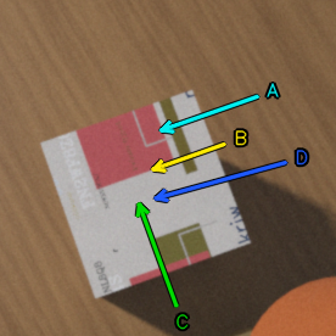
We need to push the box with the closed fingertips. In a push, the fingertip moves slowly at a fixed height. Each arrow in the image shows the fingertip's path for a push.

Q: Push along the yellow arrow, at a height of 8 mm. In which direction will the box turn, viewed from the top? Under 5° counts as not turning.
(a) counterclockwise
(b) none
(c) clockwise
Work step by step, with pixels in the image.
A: The push goes from (224, 144) to (153, 169).
In the image, it goes mostly left.
The center of mass is at (140, 205). Projected to the push's height, it's at (137, 213).
The push's line passes above the center of mass.
Pushing left, above the center of mass, turns it counterclockwise.
Answer: a
